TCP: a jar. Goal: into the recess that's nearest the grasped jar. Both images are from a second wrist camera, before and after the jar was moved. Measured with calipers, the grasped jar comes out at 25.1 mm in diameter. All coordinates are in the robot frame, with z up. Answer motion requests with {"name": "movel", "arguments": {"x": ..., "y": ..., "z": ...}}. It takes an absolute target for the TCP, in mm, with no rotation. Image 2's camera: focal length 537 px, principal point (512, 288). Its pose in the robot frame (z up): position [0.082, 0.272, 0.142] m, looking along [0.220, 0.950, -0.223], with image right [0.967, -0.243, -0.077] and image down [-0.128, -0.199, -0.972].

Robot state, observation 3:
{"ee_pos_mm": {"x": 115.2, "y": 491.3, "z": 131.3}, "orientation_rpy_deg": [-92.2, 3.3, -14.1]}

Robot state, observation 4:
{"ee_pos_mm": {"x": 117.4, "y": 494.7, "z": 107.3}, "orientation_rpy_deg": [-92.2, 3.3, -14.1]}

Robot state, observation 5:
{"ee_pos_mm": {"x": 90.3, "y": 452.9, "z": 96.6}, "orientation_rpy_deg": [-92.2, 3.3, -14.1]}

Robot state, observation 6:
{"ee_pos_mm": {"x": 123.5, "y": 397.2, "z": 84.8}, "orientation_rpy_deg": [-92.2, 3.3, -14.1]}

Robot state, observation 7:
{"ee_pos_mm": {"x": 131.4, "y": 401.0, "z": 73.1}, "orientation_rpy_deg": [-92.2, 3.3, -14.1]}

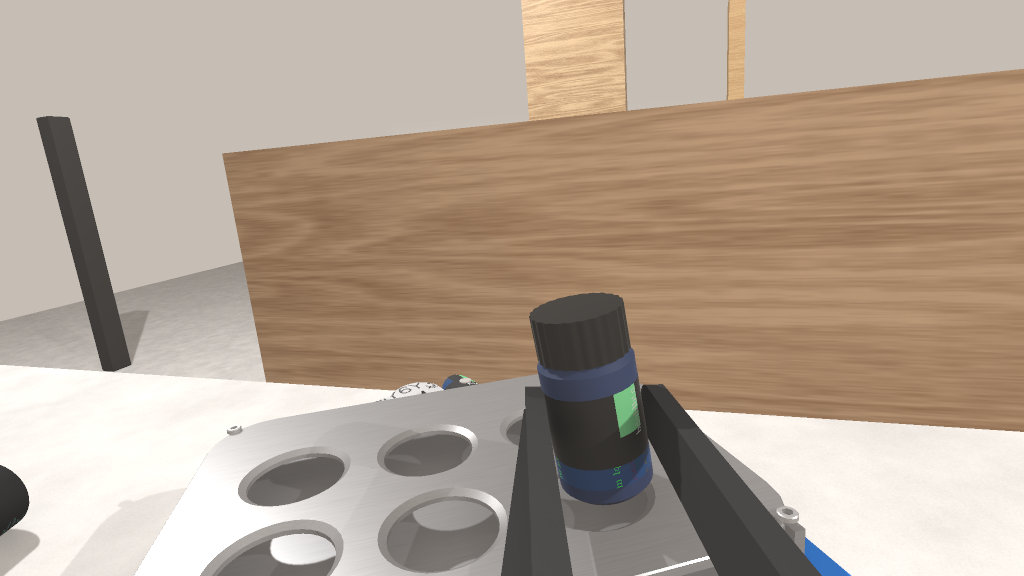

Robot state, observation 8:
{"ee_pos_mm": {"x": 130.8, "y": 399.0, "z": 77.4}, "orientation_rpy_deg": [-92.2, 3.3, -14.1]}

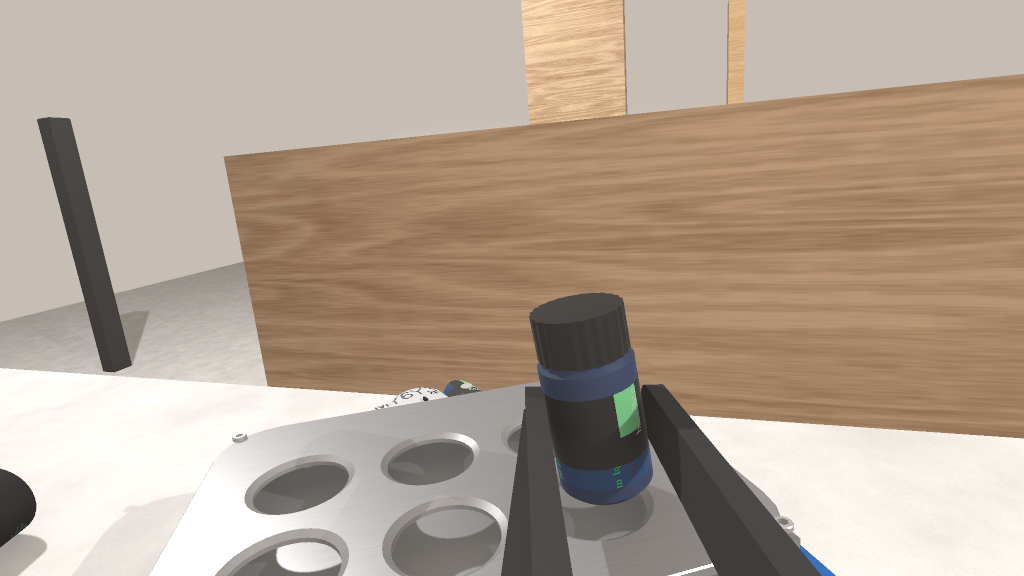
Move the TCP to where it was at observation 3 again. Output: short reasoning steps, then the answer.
Now at {"x": 130.8, "y": 399.0, "z": 77.4}
Move by {"x": -15.6, "y": 92.3, "z": 53.9}
x: 130.8 - 15.6 = 115.2
y: 399.0 + 92.3 = 491.3
z: 77.4 + 53.9 = 131.3
Final answer: {"name": "movel", "arguments": {"x": 115.2, "y": 491.3, "z": 131.3}}
